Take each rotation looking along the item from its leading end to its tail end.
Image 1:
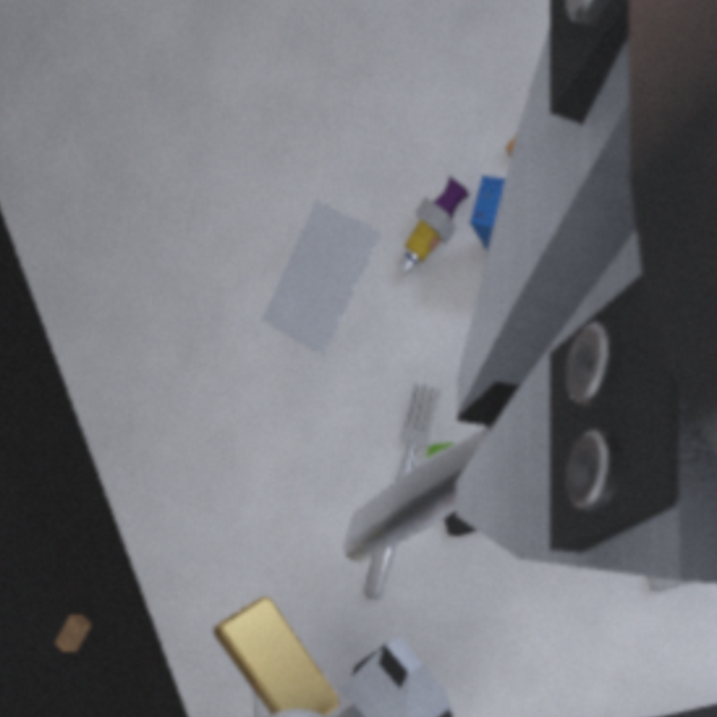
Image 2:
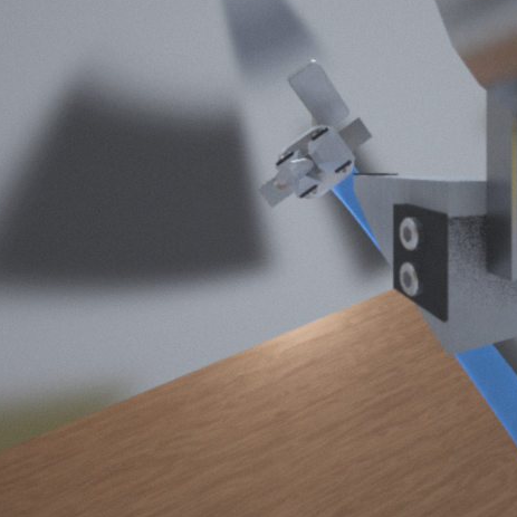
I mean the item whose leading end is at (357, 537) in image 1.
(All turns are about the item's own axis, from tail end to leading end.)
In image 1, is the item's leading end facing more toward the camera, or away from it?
away
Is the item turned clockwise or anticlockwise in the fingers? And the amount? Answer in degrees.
anticlockwise, 17 degrees
